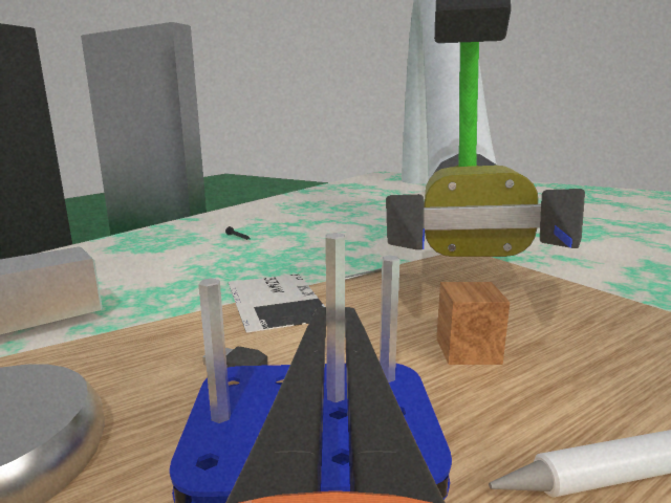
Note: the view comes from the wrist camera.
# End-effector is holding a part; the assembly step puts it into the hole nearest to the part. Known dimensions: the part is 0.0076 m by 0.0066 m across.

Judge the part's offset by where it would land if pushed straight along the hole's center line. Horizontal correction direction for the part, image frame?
right
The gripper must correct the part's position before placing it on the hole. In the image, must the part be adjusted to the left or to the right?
To the right
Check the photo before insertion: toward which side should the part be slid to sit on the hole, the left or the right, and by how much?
The right, 1.1 mm
